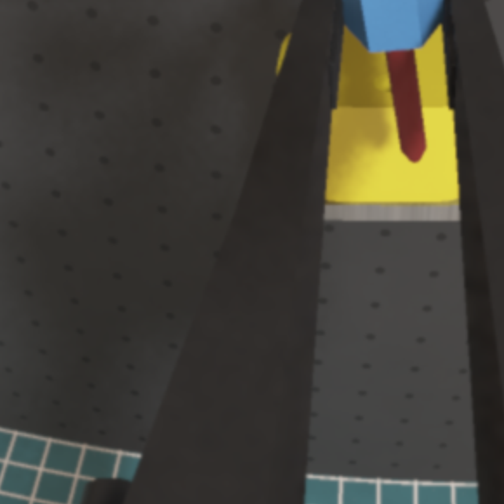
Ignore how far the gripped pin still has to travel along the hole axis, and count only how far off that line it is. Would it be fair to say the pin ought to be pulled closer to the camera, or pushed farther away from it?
pushed

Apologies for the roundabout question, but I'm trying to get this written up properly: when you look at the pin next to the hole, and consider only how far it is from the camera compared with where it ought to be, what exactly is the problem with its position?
It's too close to the camera

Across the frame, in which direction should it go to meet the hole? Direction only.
left

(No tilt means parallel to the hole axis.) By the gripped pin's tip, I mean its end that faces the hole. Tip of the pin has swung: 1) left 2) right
2

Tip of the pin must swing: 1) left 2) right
1

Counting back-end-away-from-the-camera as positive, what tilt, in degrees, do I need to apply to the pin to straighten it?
7 degrees
